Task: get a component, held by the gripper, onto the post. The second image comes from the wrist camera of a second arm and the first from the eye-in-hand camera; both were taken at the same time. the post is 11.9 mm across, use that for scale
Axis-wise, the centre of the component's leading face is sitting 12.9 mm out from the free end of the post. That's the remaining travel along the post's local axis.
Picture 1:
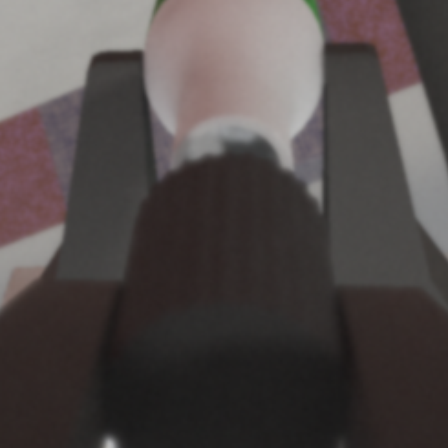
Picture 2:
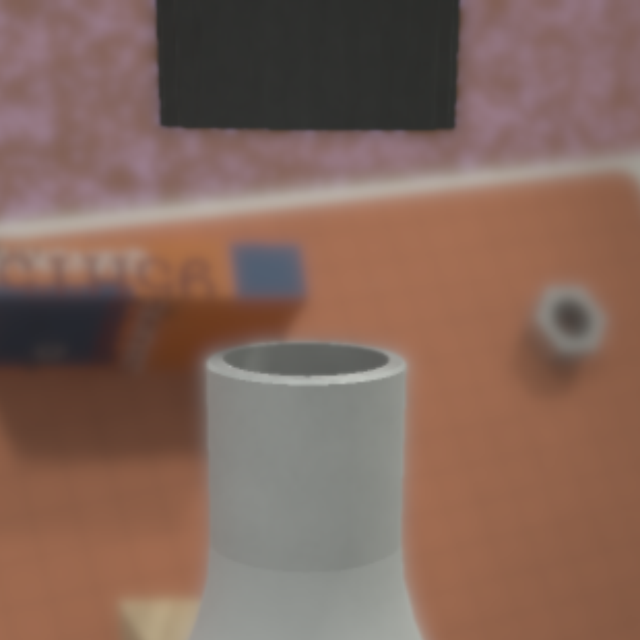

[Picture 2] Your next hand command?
It's lined up and straight, so slide it straight on.
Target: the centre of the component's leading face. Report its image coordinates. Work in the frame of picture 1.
x=230, y=238
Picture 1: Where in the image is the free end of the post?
x=231, y=172
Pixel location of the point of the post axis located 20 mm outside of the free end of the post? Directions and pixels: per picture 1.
x=228, y=283
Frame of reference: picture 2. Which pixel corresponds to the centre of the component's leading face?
x=308, y=128
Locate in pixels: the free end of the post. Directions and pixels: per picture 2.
x=306, y=358
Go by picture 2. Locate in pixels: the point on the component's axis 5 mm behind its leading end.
x=308, y=31
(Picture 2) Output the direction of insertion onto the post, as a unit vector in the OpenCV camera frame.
[-0.01, 0.95, 0.31]
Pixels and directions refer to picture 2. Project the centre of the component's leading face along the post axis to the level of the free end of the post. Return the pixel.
x=307, y=358
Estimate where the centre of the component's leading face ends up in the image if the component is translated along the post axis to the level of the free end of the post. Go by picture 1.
x=232, y=172
